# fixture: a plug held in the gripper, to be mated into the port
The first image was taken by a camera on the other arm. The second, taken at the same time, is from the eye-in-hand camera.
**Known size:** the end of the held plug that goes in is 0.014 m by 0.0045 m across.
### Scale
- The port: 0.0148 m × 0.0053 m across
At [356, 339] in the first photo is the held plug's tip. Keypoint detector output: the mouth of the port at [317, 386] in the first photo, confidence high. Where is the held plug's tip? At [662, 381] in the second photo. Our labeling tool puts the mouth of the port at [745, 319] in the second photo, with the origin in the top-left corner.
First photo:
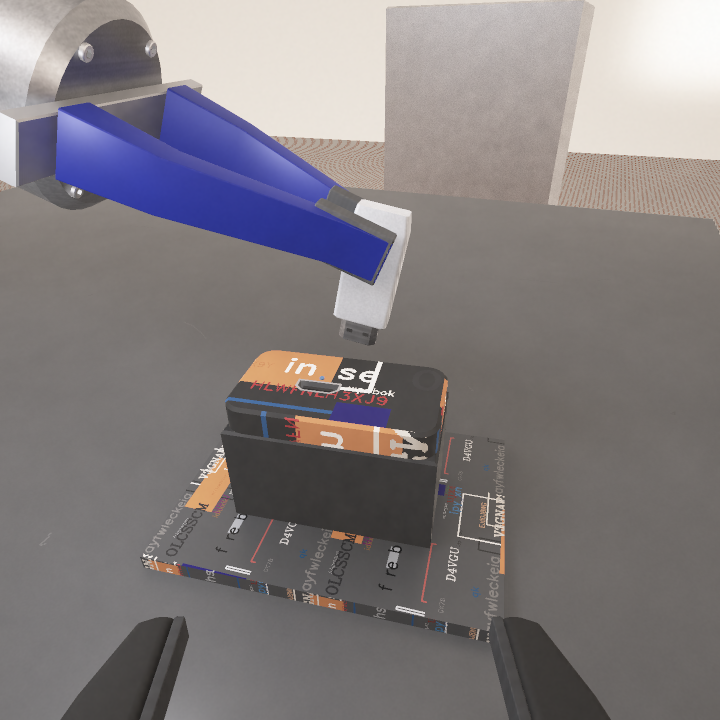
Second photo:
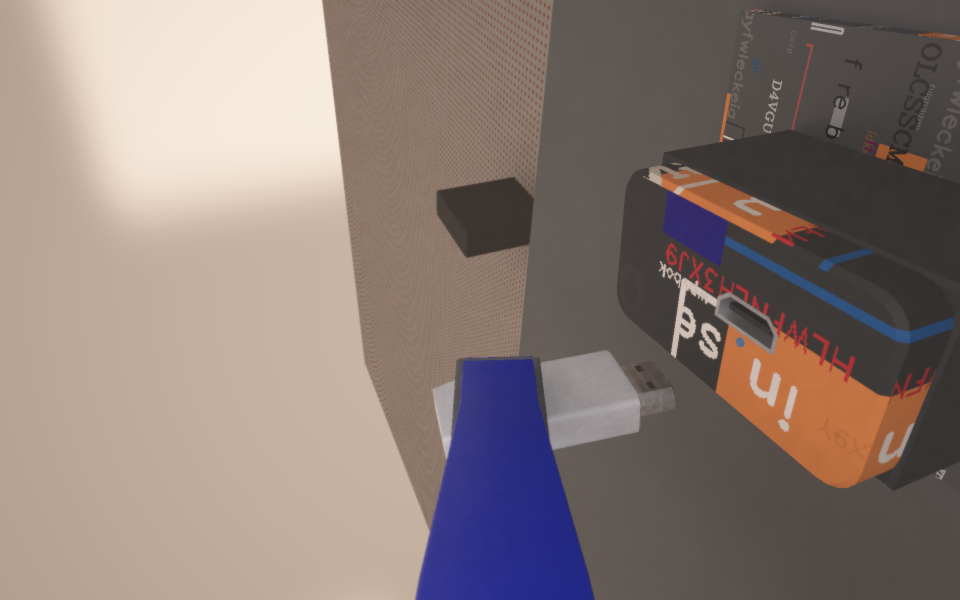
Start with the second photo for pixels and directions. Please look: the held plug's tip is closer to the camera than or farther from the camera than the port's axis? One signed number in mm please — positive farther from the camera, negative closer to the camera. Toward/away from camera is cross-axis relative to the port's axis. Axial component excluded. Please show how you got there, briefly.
The second photo: tip at [662, 381], port at [745, 319]
The first photo: tip at [356, 339], port at [317, 386]
Let g be the gap along the axis, d the offset away from the second photo's camera, and s the offset downward in the second photo
s ≈ 7.2 mm
In the second photo it looks 20.5 mm out along the axis: 0.77 g + 0.64 d - 0.02 s = 20.5
In the first photo it looks 15.8 mm across the axis (right is positive): 0.91 d - 0.41 s = 15.8
Solving: g = 9.7 mm, d = 20.6 mm
Final answer: +20.6
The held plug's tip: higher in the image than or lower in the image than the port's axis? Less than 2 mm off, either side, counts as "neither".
lower
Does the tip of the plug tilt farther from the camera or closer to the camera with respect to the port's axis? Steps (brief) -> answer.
If it were straight, the plug would be seen about 58° from end-on
It's seen about 68° from end-on
Its tail end leans 68 - 58 = 10° farther from the camera, so its tip points closer to the camera
Final answer: closer
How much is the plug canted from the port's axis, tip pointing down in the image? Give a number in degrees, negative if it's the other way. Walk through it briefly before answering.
Tip at [662, 381]
50 mm back along its center line: [440, 425]
If it were straight, that would be at [451, 447]
The difference has a component of 23.5 px up in the image
At about 4.98 px/mm, that's 23.5 / 4.98 = 4.7 mm
Its tail end leans asin(4.7 / 50) = 5° that way, so its tip points down in the image
Final answer: +5
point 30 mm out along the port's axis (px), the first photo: [312, 311]
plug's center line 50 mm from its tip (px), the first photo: [384, 208]
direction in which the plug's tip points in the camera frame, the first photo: [-0.18, 0.83, 0.53]
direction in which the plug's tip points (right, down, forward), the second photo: [0.98, -0.17, 0.13]
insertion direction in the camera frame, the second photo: [0.92, -0.22, 0.31]
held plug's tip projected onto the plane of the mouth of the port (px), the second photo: [698, 369]
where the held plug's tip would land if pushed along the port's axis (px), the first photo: [357, 362]
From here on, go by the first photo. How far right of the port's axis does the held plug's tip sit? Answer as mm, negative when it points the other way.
+15.1
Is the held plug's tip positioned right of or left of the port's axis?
right
